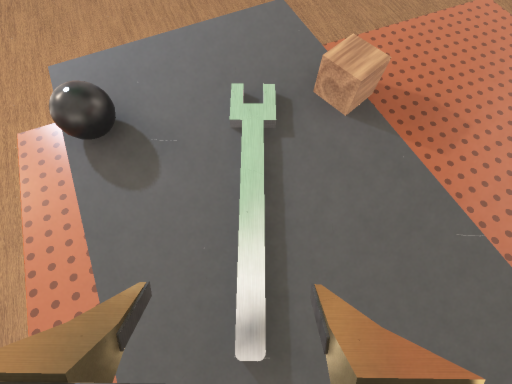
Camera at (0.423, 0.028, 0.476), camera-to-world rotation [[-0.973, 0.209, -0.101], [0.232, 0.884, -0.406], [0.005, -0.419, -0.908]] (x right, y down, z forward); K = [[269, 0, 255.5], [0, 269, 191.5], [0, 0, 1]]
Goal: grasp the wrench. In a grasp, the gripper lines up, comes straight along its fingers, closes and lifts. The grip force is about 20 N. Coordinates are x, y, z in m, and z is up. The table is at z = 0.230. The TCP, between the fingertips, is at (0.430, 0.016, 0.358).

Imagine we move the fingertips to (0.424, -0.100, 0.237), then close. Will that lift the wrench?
No

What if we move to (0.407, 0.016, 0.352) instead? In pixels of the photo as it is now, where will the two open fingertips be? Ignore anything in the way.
(208, 276) and (357, 278)

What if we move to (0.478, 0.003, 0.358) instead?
(31, 283) and (190, 286)

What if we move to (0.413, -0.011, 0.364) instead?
(181, 213) and (332, 215)

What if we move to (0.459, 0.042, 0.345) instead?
(95, 372) and (258, 375)
